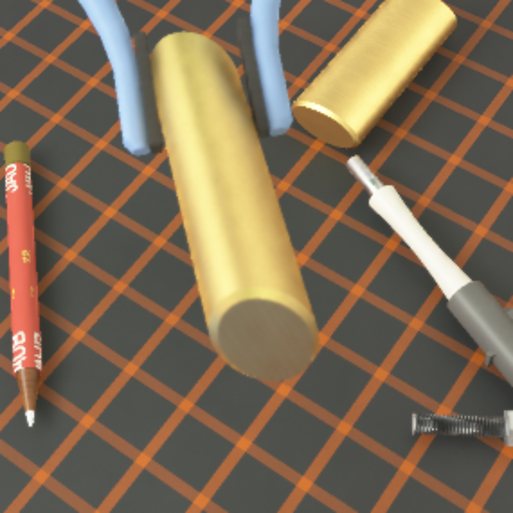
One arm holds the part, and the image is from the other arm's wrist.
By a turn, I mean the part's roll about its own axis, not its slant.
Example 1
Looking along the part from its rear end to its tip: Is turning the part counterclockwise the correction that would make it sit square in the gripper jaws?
Yes

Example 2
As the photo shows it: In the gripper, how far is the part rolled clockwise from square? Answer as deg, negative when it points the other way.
-19.6

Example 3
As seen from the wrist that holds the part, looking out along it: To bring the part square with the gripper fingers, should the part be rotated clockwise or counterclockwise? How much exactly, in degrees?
Counterclockwise, 19.6°
